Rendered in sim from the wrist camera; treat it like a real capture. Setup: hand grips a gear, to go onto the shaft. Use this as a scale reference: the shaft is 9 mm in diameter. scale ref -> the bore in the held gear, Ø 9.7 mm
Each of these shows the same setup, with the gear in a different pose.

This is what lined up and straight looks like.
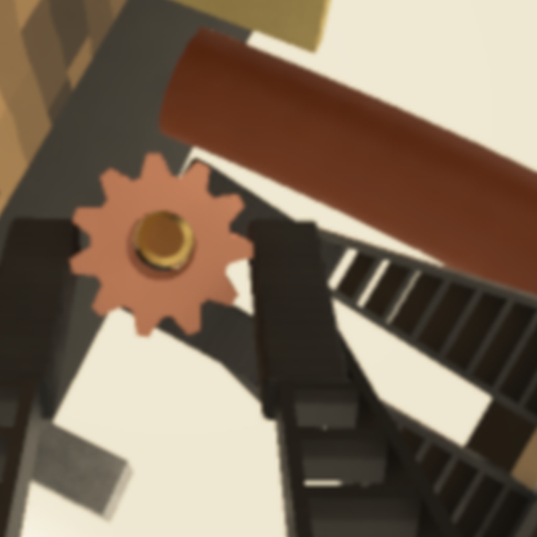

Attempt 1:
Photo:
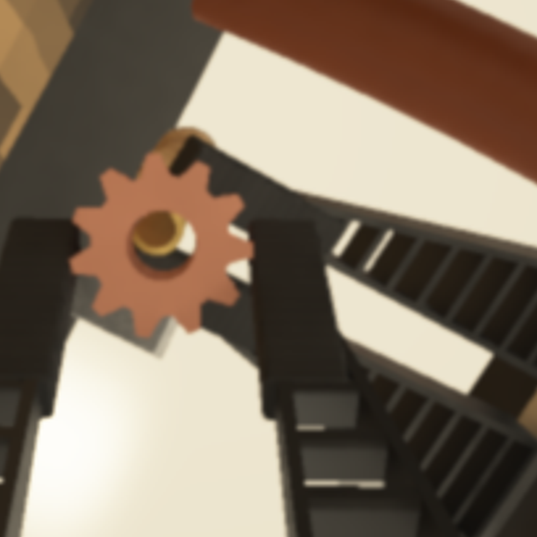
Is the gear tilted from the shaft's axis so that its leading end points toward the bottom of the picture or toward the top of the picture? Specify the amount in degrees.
Down, 9.1°

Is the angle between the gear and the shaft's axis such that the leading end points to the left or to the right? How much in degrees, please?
Left, 2.9°

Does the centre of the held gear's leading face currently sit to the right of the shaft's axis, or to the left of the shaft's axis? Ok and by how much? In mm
Right, 1.5 mm
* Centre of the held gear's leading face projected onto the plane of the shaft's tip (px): (165, 235)
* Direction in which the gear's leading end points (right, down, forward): [0.01, 0.09, 1.00]

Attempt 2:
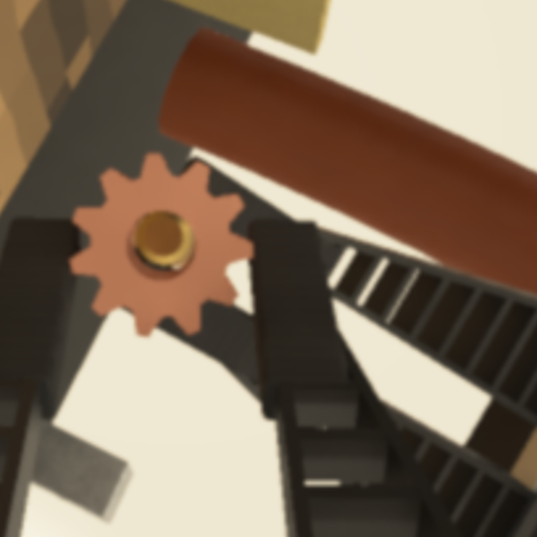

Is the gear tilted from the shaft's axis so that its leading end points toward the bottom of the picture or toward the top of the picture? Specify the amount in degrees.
Up, 0.1°

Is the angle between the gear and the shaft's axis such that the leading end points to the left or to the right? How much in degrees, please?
0.0°

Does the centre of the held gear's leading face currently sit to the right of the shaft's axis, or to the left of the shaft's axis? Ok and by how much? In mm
Right, 0.2 mm
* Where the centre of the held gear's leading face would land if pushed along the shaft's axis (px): (164, 238)
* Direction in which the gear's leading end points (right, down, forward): [0.01, 0.09, 1.00]

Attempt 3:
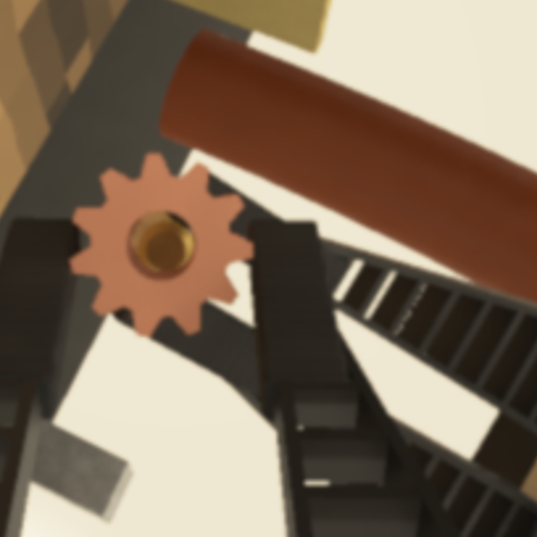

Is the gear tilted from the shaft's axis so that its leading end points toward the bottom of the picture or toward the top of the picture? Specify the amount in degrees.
0.0°

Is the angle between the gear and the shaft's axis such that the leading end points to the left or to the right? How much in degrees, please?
0.0°

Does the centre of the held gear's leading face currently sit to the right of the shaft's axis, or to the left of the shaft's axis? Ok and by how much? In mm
Left, 0.3 mm
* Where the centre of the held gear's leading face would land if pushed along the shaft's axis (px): (164, 239)
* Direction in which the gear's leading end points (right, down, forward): [0.01, 0.09, 1.00]

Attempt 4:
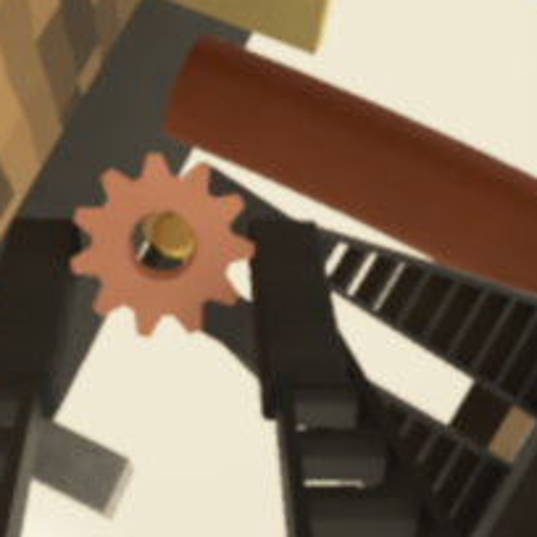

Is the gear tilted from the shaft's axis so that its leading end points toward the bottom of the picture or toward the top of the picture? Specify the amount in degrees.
0.0°

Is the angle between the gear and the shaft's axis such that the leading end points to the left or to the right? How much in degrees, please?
Left, 0.9°

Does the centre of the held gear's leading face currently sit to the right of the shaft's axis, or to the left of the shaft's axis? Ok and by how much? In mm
Left, 1.8 mm
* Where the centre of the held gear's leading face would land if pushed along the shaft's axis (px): (166, 234)
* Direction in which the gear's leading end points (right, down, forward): [-0.01, 0.09, 1.00]

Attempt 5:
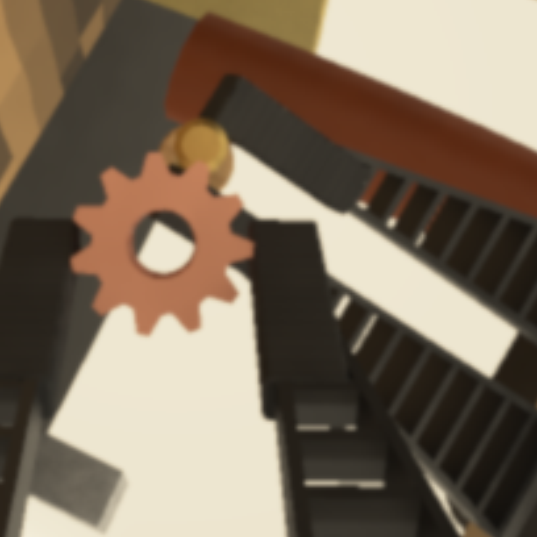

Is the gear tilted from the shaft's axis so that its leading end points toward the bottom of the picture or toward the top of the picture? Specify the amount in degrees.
0.0°

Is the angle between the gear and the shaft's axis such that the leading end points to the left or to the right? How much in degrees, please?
0.0°

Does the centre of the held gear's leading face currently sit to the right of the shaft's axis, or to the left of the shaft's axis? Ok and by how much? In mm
Left, 6.1 mm
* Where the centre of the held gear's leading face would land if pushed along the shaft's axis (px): (164, 239)
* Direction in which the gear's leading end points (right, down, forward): [0.00, 0.10, 0.99]

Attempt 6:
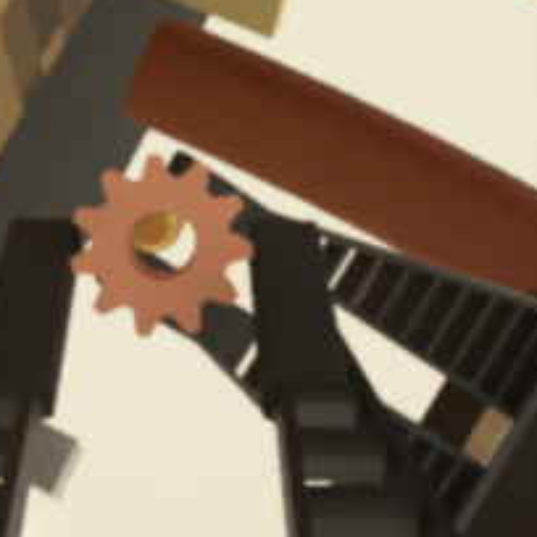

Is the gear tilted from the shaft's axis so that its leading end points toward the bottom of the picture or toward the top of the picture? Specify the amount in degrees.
Down, 1.1°

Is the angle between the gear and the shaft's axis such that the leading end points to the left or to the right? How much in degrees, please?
Right, 2.8°

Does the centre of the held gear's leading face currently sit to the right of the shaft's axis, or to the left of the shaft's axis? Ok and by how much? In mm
Right, 1.7 mm
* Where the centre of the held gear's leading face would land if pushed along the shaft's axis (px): (161, 234)
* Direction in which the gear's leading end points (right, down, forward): [0.01, 0.09, 1.00]

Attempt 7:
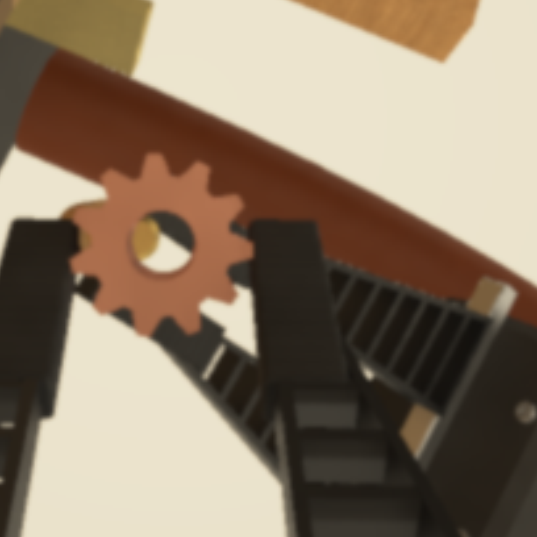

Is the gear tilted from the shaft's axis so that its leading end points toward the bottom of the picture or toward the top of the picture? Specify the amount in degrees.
Up, 1.3°

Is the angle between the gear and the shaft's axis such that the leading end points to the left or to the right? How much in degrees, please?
Right, 11.6°

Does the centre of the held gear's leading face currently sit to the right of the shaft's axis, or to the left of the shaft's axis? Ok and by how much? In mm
0.0 mm
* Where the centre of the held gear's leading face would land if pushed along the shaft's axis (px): (137, 237)
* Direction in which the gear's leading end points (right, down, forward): [0.01, 0.09, 1.00]
